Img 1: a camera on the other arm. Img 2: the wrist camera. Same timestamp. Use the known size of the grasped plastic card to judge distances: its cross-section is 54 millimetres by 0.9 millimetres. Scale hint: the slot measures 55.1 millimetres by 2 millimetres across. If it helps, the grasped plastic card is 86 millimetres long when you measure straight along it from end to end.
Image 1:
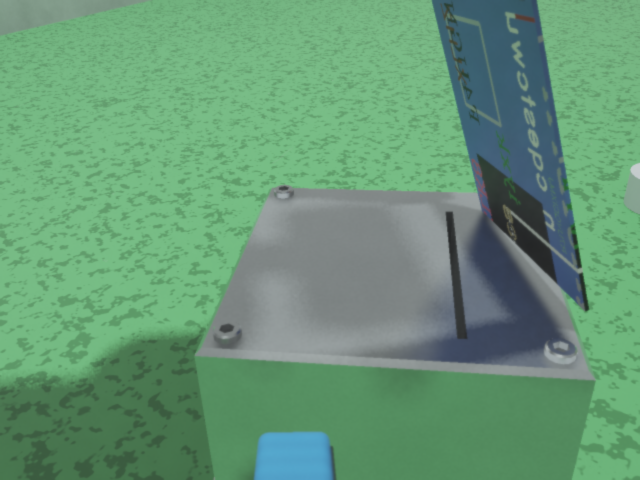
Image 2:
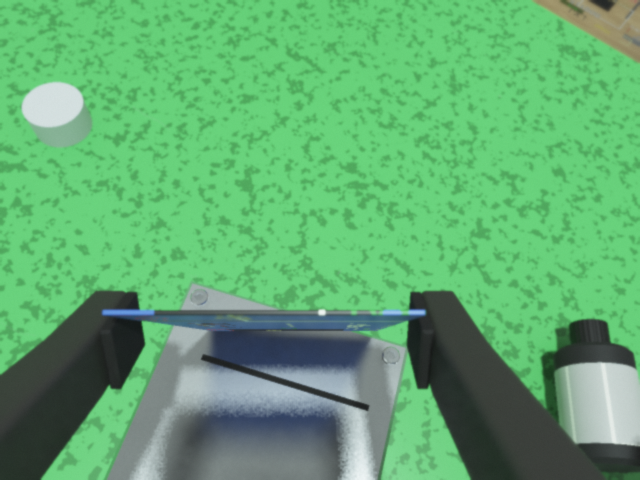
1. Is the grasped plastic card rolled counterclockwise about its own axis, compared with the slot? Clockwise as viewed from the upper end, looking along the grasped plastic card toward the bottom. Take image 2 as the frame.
yes

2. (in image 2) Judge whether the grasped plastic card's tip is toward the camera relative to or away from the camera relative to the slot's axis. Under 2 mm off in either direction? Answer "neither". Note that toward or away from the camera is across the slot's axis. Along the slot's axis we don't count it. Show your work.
Image 2: bottom at (294, 329), slot at (284, 382)
Image 1: bottom at (527, 253), slot at (454, 265)
Let g be the gap along the axis, d the offset away from image 2's camera, and s the offset to the right in image 2
s ≈ 0.8 mm
In image 2 it looks 16.8 mm out along the axis: 0.22 g + 0.98 d - 0.01 s = 16.8
In image 1 it looks 4.3 mm out along the axis: 0.85 g + 0.14 d - 0.51 s = 4.3
Solving: g = 2.8 mm, d = 16.5 mm
Answer: away

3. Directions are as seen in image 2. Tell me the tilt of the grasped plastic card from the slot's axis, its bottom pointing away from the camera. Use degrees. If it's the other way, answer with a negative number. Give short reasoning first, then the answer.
Bottom at (294, 329)
50 mm back along its center line: (281, 322)
If it were straight, that would be at (302, 265)
The difference has a component of 55.8 px toward the camera
At about 3.93 px/mm, that's 55.8 / 3.93 = 14.2 mm
Its upper end leans asin(14.2 / 50) = 16° that way, so its bottom points away from the camera
Answer: 16

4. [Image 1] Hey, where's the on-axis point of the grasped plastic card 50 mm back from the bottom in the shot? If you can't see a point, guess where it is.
(482, 43)

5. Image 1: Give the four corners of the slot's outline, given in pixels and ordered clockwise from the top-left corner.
(445, 211), (453, 212), (467, 338), (456, 337)

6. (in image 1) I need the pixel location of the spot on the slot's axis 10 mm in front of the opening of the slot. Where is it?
(457, 227)

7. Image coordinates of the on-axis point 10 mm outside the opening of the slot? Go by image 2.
(285, 374)

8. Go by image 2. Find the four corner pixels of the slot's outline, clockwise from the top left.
(203, 354), (368, 404), (367, 411), (201, 360)

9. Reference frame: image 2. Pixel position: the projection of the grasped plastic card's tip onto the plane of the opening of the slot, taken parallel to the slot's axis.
(293, 332)

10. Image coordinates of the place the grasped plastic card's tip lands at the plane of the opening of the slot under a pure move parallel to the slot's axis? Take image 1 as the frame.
(525, 263)
